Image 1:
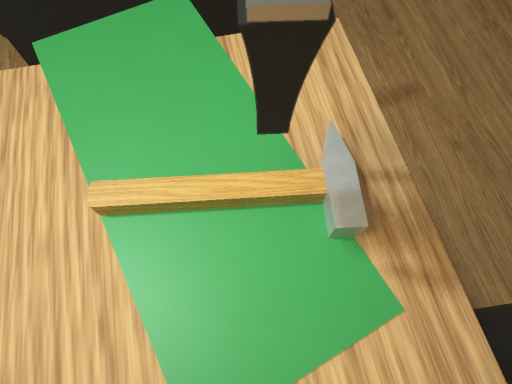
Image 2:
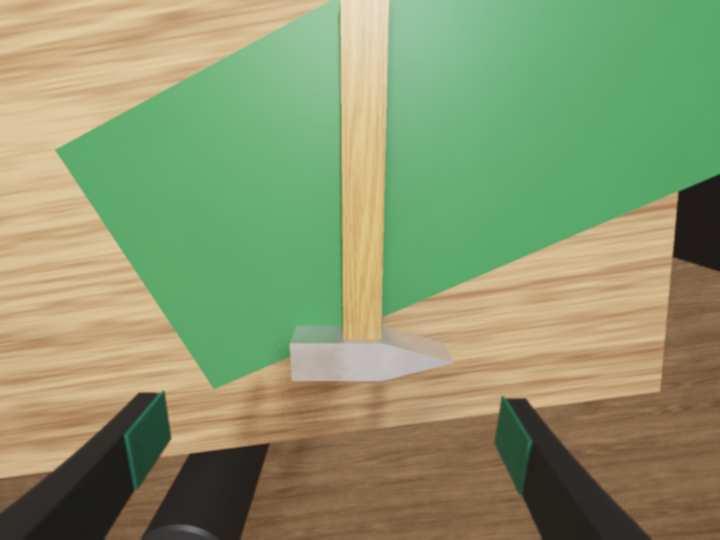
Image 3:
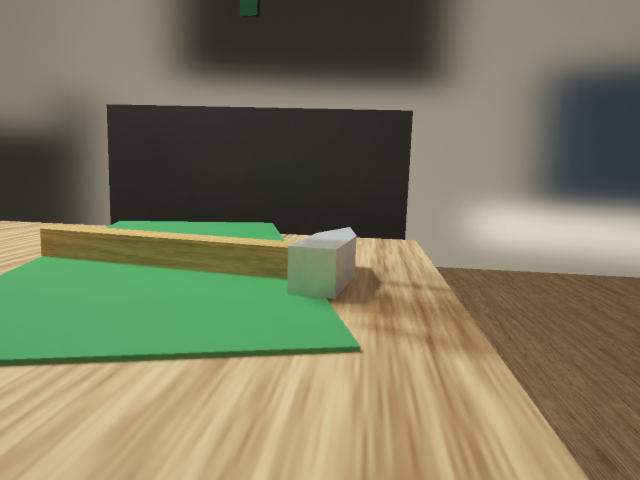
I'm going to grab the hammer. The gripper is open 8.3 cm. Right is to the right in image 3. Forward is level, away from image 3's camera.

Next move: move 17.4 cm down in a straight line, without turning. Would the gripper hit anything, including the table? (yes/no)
no
